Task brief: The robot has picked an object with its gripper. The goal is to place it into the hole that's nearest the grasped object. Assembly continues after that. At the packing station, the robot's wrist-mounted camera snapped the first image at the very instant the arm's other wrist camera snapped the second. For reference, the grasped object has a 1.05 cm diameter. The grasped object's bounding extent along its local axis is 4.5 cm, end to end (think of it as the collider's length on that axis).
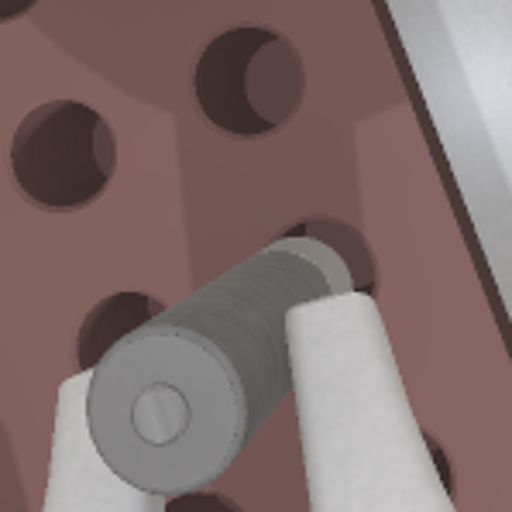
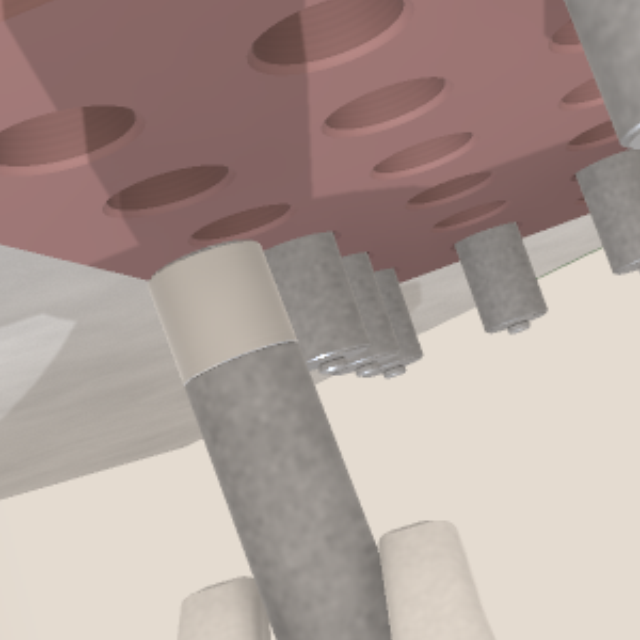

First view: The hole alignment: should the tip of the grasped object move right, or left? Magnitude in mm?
Right, 0.9 mm
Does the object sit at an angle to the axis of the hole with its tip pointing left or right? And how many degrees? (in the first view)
Right, 3°
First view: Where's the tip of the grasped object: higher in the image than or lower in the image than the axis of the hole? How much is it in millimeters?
Lower, 0.4 mm
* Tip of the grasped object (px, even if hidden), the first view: [299, 291]
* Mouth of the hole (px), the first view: [319, 276]
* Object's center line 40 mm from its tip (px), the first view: [181, 395]
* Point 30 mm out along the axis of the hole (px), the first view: [270, 332]
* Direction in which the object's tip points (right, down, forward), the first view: [0.18, 0.08, 0.98]
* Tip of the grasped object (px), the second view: [203, 261]
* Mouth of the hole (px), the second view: [170, 192]
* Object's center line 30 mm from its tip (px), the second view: [325, 587]
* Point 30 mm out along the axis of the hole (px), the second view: [270, 516]
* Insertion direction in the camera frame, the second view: [-0.32, -0.93, 0.19]
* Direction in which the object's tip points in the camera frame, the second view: [-0.38, -0.91, 0.19]
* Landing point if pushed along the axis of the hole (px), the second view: [180, 188]
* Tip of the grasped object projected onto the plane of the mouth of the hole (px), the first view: [309, 280]
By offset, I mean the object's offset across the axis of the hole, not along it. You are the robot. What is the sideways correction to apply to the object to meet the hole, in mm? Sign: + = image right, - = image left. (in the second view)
-1.0 mm
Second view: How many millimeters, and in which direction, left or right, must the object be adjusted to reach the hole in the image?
1.0 mm, left
